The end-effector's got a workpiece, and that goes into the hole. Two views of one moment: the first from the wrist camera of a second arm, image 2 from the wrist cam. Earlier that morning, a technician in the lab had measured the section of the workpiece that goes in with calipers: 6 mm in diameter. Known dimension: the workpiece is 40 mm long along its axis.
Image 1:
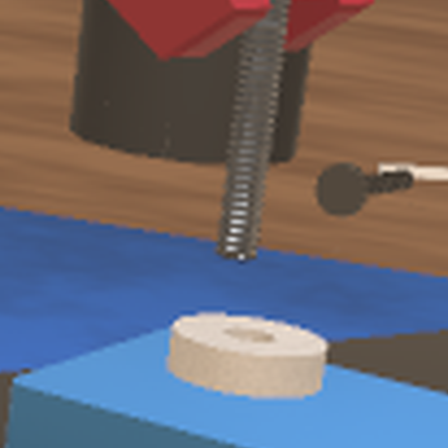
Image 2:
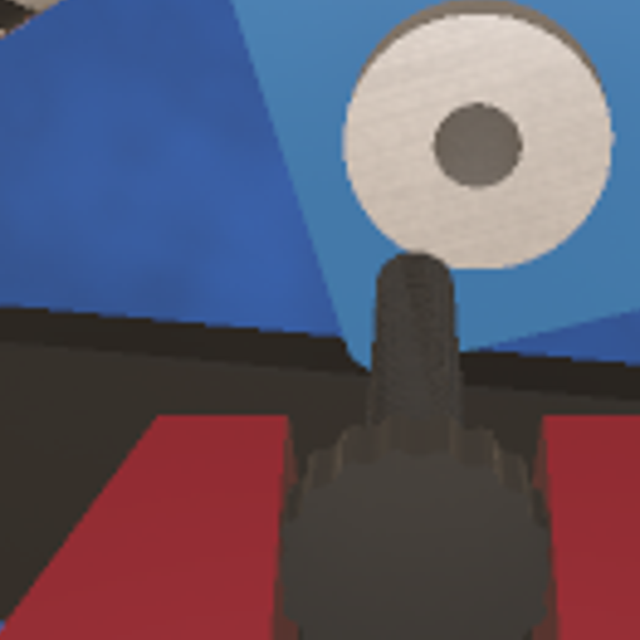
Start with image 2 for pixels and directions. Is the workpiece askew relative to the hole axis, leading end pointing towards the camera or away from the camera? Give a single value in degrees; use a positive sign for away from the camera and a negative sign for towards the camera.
1
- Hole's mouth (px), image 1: (249, 335)
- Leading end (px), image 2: (415, 286)
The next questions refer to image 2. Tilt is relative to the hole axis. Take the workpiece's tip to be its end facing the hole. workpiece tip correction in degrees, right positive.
2
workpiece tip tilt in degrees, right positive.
-2
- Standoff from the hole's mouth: 8.5 mm
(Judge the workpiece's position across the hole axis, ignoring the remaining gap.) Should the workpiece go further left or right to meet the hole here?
right
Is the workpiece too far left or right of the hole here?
left
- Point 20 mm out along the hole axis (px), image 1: (272, 184)
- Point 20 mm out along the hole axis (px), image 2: (475, 239)
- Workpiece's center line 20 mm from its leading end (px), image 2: (415, 405)
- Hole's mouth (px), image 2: (477, 146)
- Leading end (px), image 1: (235, 255)
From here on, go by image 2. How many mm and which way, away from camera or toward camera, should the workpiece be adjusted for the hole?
8.5 mm toward the camera.
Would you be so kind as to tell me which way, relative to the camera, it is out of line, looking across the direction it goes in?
Away from the camera
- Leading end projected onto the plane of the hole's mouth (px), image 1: (226, 316)
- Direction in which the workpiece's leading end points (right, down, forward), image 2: [0.00, -0.35, 0.94]
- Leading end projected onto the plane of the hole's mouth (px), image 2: (419, 244)
